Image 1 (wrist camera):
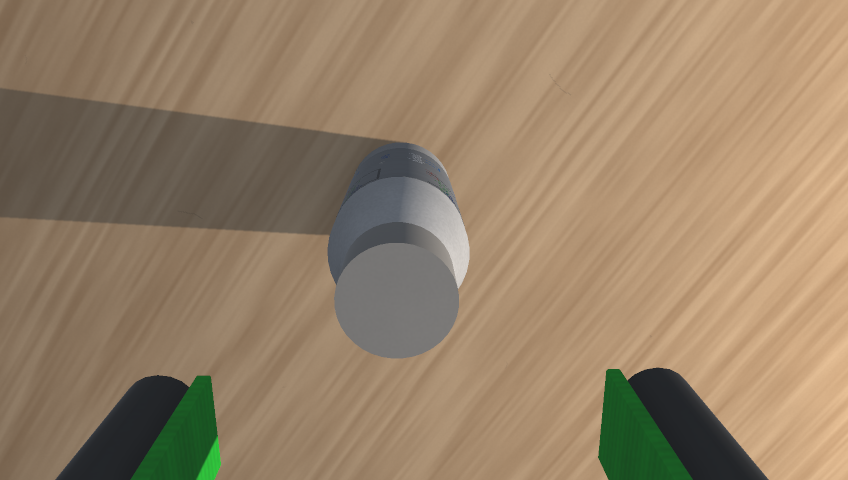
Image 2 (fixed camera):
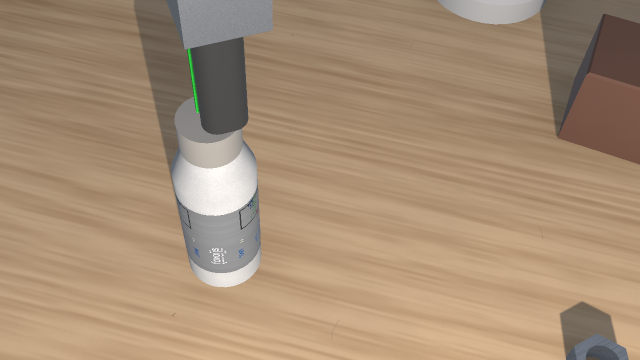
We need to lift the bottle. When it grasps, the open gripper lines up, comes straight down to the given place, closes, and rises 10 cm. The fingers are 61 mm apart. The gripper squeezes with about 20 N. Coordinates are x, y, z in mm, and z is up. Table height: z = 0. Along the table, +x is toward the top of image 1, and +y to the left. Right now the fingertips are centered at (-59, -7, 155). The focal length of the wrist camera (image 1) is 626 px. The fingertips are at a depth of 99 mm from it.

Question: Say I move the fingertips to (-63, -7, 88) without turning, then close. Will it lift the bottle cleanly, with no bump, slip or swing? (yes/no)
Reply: yes

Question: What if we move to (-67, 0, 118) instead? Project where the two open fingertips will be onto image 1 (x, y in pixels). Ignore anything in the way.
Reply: (236, 354) and (515, 350)
